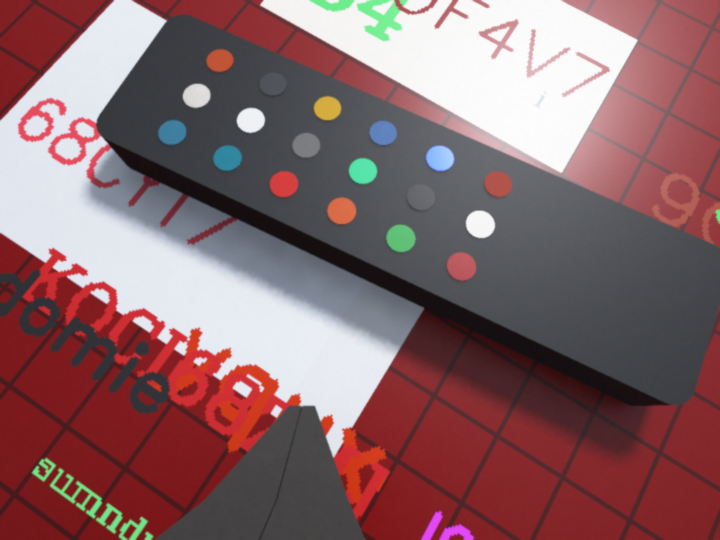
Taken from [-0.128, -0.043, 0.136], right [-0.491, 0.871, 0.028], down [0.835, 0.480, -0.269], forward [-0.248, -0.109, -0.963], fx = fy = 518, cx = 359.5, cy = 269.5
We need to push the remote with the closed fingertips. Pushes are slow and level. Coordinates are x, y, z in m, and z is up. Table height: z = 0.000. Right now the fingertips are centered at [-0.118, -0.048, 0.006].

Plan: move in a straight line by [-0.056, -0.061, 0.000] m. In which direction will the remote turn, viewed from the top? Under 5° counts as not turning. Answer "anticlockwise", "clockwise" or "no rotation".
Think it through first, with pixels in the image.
The push goes from [302, 439] to [219, 141].
In the image, it goes mostly up.
The center of mass is at [402, 204]. Projected to the push's height, it's at [401, 208].
The push's line passes left of the center of mass.
Pushing up, left of the center of mass, turns it clockwise.
Answer: clockwise

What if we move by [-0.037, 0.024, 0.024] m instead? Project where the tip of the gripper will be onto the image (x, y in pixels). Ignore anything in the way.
[489, 339]
